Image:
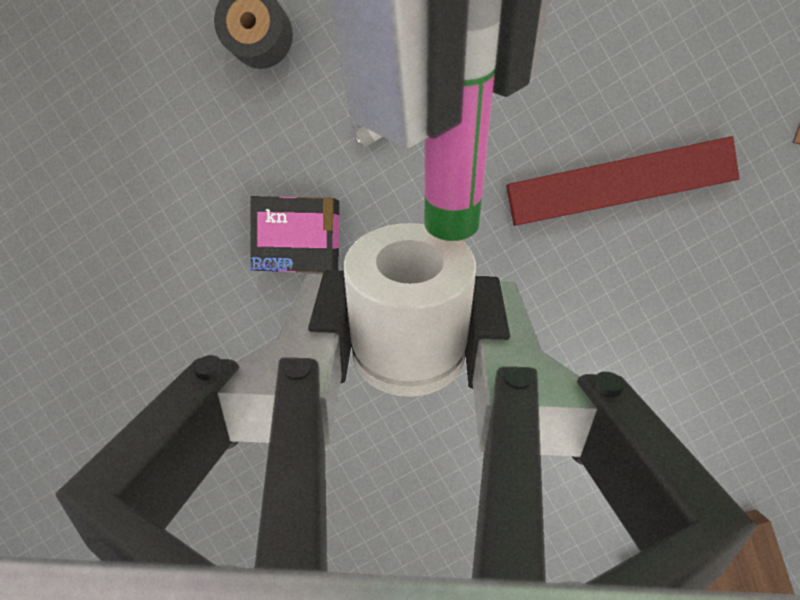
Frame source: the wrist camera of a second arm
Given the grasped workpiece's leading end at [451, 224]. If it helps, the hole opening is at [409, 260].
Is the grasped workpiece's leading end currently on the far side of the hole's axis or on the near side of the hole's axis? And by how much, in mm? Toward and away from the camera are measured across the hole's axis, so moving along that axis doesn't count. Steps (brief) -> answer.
Tip at [451, 224], hole at [409, 260]
Gap along the axis ≈ 4.4 mm
Pushed straight in, it lands at [450, 243]
Its miss has a component of 19.3 px to the far side
Scale that way ≈ 3.24 px/mm
Offset = 19.3 / 3.24 = 6.0 mm
Answer: 6.0 mm to the far side
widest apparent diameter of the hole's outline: 68 px
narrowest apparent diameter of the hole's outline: 43 px
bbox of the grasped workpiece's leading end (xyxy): [425, 209, 478, 241]
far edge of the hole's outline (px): [411, 240]
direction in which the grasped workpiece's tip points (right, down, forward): [0.03, 0.69, 0.72]
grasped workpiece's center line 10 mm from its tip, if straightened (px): [455, 179]
